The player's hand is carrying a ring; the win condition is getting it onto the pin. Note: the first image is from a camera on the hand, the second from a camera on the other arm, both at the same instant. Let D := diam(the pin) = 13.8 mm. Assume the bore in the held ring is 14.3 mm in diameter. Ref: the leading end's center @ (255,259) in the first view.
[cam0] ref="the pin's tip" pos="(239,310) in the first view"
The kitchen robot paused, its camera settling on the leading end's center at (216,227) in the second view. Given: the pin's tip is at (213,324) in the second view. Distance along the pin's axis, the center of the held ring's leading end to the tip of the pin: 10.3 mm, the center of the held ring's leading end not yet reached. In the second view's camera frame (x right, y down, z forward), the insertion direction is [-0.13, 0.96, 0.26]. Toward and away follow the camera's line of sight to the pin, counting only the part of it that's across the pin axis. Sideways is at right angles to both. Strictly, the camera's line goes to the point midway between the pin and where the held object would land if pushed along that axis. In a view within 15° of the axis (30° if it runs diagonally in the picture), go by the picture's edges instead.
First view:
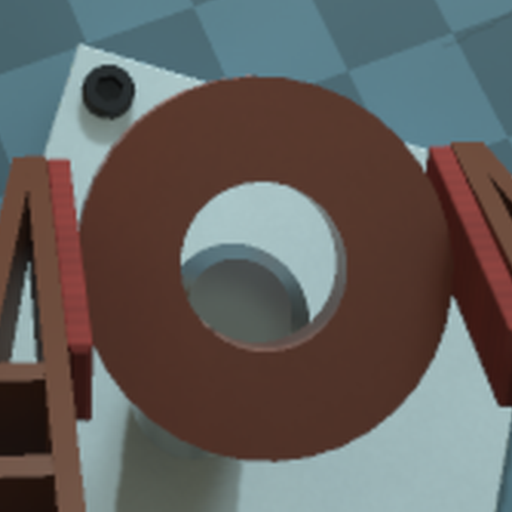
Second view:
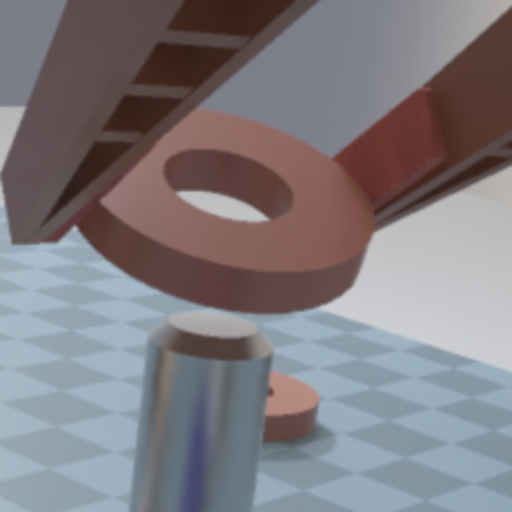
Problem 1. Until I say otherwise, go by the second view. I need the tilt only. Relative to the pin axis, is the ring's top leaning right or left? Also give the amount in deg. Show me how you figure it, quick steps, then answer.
Leading end at (216,227)
10 mm back along its center line: (239,147)
If it were straight, that would be at (227,135)
The difference has a component of 13.2 px right
At about 9.52 px/mm, that's 13.2 / 9.52 = 1.4 mm
Its top leans asin(1.4 / 10) = 8° that way, so its leading end points left
=> 8° right

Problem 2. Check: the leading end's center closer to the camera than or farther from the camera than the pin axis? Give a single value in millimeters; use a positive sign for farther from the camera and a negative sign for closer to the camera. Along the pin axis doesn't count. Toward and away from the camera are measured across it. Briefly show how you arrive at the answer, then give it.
The second view: leading end at (216,227), pin at (213,324)
The first view: leading end at (255,259), pin at (239,310)
Let g be the gap along the axis, d the offset away from the second view's camera, and s the offset to the right in the second view
s ≈ -0.9 mm
In the second view it looks 10.4 mm out along the axis: 0.97 g + 0.26 d = 10.4
In the first view it looks 4.5 mm out along the axis: 0.27 g + 0.96 d + 0.08 s = 4.5
Solving: g = 10.2 mm, d = 1.9 mm
=> 1.9

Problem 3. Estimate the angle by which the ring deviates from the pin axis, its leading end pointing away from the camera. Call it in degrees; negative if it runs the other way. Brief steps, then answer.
If it were straight, the ring would be seen about 78° from end-on
It's seen about 60° from end-on
Its top leans 78 - 60 = 18° closer to the camera, so its leading end points farther from the camera
=> 18

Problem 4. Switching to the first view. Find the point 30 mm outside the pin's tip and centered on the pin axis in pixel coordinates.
(291,221)

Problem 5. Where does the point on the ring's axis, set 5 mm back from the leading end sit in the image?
(263,265)

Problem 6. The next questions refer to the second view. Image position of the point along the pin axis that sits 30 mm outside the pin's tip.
(246,46)

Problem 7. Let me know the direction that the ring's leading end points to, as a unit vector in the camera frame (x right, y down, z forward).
[-0.28, 0.79, 0.54]

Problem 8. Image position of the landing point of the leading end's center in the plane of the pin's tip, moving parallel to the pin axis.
(205,318)

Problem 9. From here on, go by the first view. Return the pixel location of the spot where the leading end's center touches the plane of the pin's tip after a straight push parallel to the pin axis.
(240,288)
